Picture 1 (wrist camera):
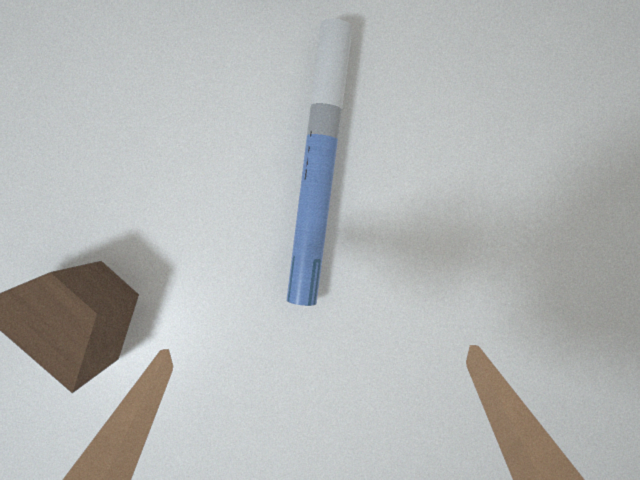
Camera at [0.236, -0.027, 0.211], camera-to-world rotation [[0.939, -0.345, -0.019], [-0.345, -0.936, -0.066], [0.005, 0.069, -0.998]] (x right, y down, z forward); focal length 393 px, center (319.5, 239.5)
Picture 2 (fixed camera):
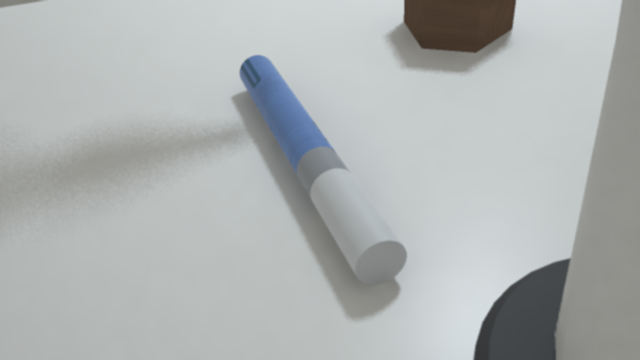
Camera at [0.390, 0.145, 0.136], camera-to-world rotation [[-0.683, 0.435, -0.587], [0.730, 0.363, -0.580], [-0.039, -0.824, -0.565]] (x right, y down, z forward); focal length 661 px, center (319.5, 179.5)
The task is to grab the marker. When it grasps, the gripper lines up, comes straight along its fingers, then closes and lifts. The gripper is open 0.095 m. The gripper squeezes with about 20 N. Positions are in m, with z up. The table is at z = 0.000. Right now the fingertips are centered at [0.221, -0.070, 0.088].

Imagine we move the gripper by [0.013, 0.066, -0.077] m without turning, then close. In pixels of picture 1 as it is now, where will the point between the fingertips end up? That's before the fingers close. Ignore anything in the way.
[298, 170]

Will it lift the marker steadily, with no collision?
Yes
